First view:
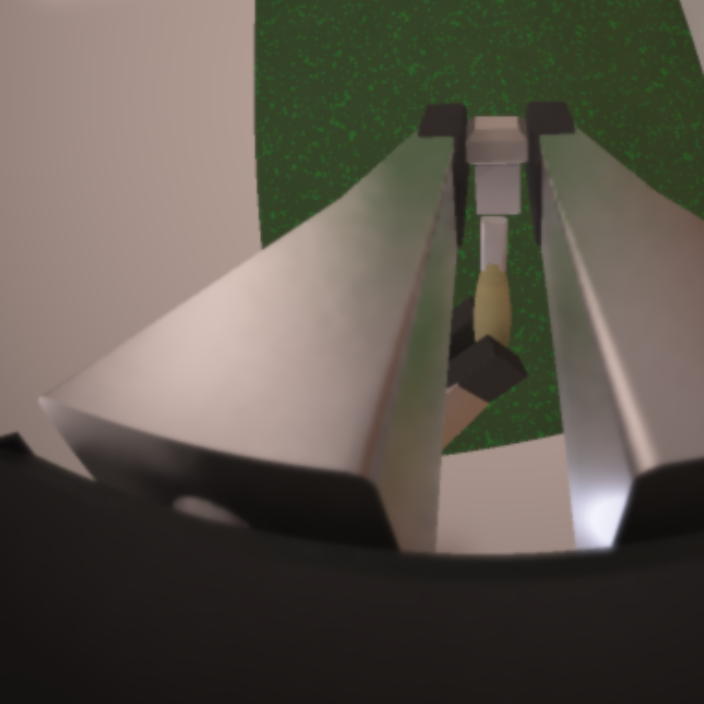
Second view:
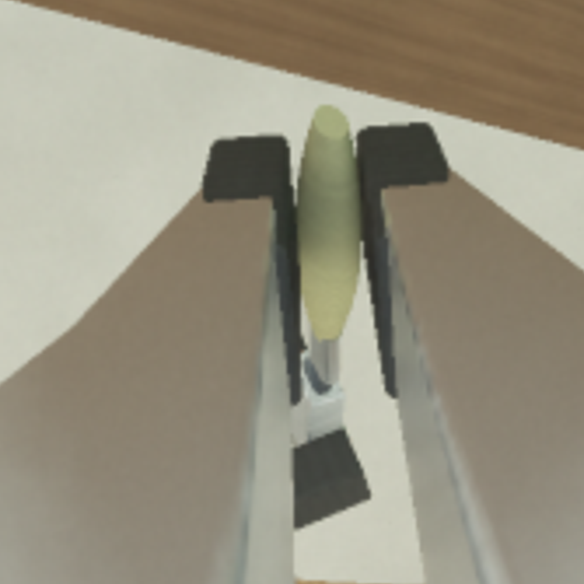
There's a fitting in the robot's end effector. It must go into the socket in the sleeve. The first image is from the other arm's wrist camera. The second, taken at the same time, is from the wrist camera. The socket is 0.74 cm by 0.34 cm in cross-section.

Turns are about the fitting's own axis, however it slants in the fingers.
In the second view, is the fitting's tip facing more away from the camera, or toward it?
Away
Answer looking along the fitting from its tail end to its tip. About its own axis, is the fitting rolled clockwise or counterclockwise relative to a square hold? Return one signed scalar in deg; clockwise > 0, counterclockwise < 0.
-23
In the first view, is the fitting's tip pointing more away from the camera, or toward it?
Toward
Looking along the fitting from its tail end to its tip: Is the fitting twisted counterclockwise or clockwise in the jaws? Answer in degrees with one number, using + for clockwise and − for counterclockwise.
-23
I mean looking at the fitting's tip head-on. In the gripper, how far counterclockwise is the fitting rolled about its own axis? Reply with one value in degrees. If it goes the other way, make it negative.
-23
